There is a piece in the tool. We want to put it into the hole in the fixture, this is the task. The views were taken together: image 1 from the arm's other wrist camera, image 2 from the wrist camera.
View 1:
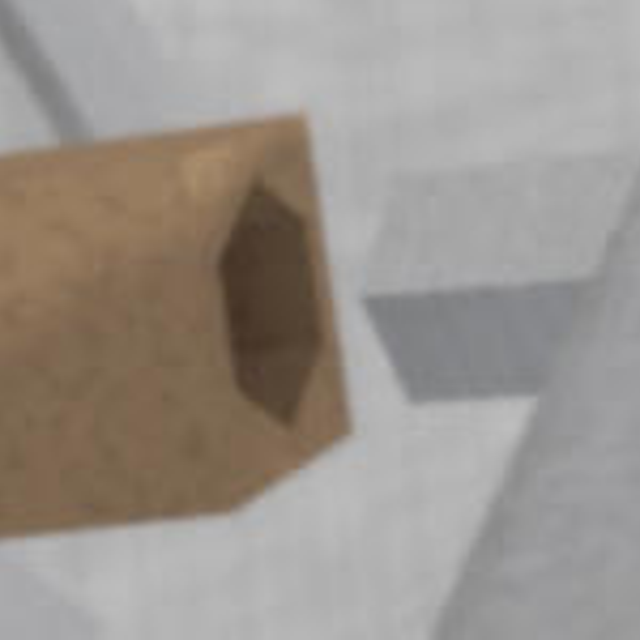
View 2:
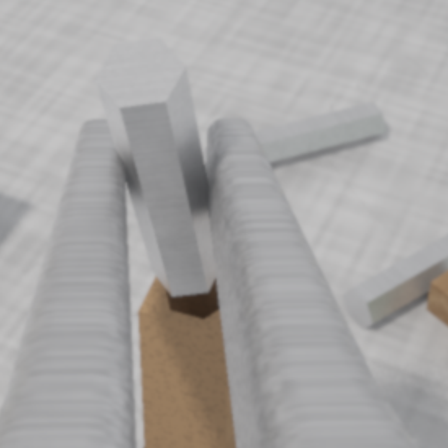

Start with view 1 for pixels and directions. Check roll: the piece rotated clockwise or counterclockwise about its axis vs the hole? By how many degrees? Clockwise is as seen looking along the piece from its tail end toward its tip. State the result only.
counterclockwise, 23 deg
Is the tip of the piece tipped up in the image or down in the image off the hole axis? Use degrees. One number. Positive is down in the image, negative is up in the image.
-2
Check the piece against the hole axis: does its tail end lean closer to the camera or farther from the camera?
closer
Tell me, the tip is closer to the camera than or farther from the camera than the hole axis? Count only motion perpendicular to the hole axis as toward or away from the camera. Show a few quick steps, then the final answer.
View 1: tip at (440, 282), hole at (272, 303)
View 2: tip at (187, 266), hole at (197, 292)
Let g be the gap along the axis, d the offset away from view 1's camera, and s the offset downward in view 1
s ≈ 0.0 mm
In view 1 it looks 6.8 mm out along the axis: 0.91 g + 0.41 d = 6.8
In view 2 it looks -1.4 mm across the axis (right is positive): 0.47 d + 0.88 s = -1.4
Solving: g = 8.8 mm, d = -3.0 mm
Answer: closer
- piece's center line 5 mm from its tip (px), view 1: (539, 273)
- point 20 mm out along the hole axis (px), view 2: (197, 198)
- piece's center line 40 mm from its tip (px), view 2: (150, 113)
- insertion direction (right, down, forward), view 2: [0.02, 0.77, 0.64]
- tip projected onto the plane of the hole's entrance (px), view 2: (187, 306)
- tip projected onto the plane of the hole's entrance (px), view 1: (242, 307)
